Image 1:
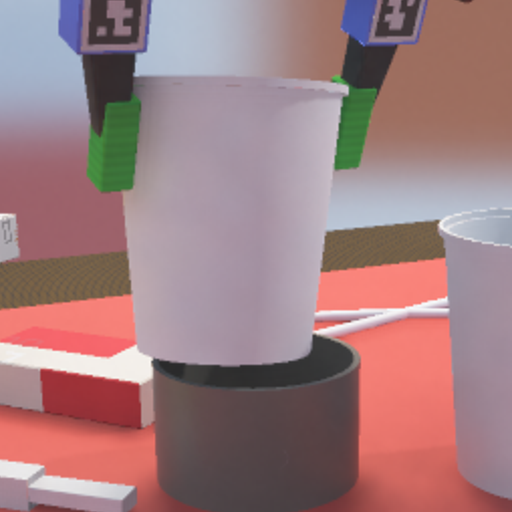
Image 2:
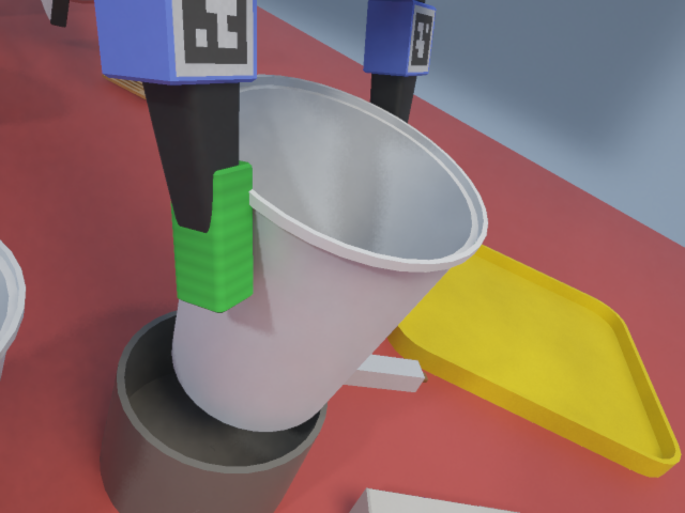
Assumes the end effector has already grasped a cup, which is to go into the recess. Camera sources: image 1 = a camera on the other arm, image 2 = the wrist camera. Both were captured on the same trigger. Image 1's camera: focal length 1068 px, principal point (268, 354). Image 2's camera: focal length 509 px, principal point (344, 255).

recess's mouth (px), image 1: (256, 356)
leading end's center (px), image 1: (224, 348)
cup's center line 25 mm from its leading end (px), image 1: (225, 256)
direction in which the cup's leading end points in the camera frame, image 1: [-0.02, 0.98, 0.18]
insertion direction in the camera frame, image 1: [0.01, 0.95, 0.30]
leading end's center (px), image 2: (257, 355)
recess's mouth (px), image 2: (229, 377)
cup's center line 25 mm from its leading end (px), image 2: (285, 298)
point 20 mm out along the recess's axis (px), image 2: (249, 325)
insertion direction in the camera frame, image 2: [-0.36, 0.79, 0.50]
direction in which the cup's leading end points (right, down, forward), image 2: [-0.39, 0.71, 0.59]
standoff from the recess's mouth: 0.0034 m
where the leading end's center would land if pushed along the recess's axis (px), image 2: (253, 363)
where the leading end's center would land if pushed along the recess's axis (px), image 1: (224, 360)
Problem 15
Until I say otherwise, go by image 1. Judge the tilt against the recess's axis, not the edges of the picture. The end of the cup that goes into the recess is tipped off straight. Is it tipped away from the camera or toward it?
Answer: toward
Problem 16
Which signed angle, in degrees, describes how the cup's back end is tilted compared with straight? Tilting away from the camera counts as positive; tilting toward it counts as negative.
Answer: +7°
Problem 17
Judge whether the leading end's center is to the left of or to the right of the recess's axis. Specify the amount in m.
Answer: 0.0087 m left
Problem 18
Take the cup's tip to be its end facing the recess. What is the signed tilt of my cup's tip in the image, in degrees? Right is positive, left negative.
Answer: -2°
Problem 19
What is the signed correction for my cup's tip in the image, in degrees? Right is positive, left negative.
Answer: 2°
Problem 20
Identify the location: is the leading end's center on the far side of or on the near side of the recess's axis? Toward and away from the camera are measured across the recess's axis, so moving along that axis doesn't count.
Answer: near side
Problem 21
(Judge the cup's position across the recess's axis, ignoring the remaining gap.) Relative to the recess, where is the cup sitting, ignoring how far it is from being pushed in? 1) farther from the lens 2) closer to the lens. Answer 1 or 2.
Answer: 2
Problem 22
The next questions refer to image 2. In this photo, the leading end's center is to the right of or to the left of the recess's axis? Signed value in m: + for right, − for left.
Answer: +0.0048
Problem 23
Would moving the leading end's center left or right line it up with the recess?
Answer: left
